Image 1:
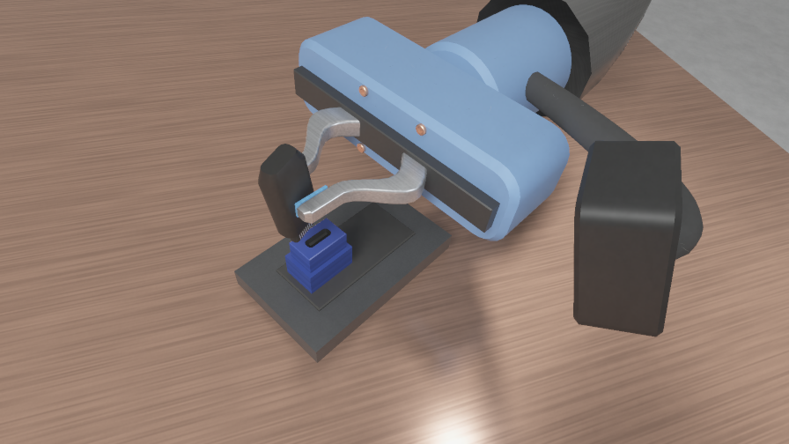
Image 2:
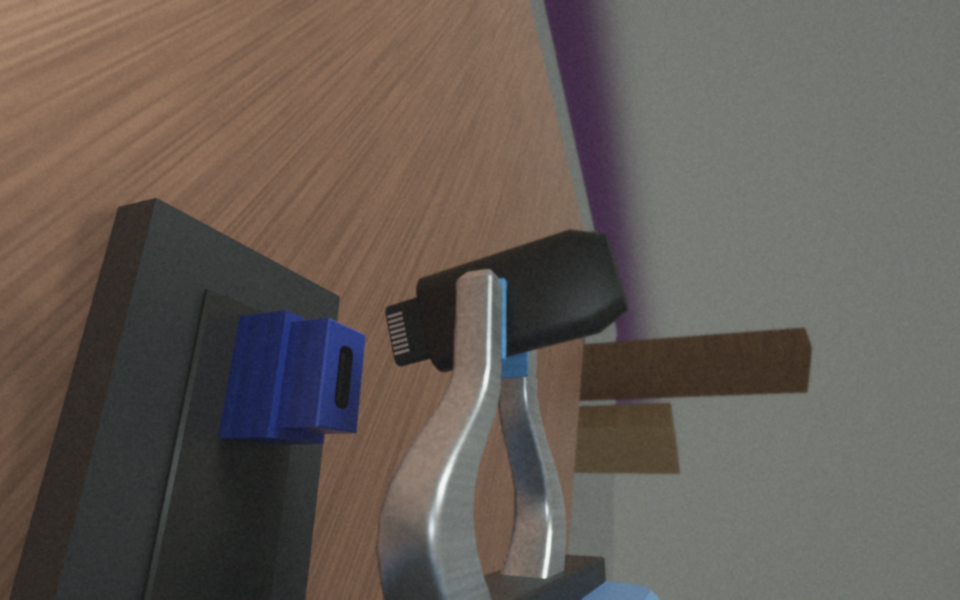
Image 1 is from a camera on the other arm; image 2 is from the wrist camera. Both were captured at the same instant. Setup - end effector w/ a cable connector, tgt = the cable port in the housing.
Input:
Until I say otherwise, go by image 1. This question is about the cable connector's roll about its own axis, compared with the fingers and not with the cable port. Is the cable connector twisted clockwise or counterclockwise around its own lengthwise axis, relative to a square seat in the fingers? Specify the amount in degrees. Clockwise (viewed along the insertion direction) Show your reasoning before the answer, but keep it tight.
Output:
Across its tip, its midline runs from (293, 241) to (311, 219)
Square in the fingers, that would run from (290, 239) to (313, 221)
So it's rolled about 14° counterclockwise
So: 14° counterclockwise
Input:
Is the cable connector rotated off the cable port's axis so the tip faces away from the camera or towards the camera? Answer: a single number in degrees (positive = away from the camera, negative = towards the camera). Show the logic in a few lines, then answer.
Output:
If it were straight, the cable connector would be seen about 40° from end-on
It's seen about 33° from end-on
Its tail end leans 40 - 33 = 7° towards the camera, so its tip points away from the camera
So: 7
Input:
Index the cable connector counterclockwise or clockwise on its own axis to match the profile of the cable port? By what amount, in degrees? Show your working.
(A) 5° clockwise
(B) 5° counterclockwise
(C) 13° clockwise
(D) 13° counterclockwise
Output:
Across its tip, its midline runs from (293, 241) to (311, 219)
Matched to the cable port, that would run from (290, 240) to (313, 221)
So it's rolled about 13° counterclockwise
So: C
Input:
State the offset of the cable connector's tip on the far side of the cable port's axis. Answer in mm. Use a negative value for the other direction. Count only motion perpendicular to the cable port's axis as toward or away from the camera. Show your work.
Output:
Image 1: tip at (302, 230), cable port at (318, 237)
Image 2: tip at (394, 336), cable port at (344, 376)
Let g be the gap along the axis, d the offset away from image 1's camera, and s the offset to the right in image 1
s ≈ -6.6 mm
In image 1 it looks 3.6 mm out along the axis: 0.63 g + 0.77 d + 0.02 s = 3.6
In image 2 it looks -7.8 mm across the axis (down is positive): 0.76 d + 0.65 s = -7.8
Solving: g = 11.6 mm, d = -4.6 mm
So: -4.6
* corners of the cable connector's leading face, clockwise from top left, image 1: (306, 217), (315, 221), (297, 244), (288, 239)
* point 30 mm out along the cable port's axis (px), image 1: (314, 191)
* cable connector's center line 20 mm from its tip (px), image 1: (293, 204)
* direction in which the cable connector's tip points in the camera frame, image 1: [-0.01, 0.53, 0.85]
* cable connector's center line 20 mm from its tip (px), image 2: (480, 311)
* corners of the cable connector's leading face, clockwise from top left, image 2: (383, 305), (394, 307), (405, 366), (394, 366)
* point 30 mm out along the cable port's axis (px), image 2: (474, 368)
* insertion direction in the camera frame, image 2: [-0.93, 0.10, 0.35]
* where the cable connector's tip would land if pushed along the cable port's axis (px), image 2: (348, 340)
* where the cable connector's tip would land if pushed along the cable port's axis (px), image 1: (304, 247)
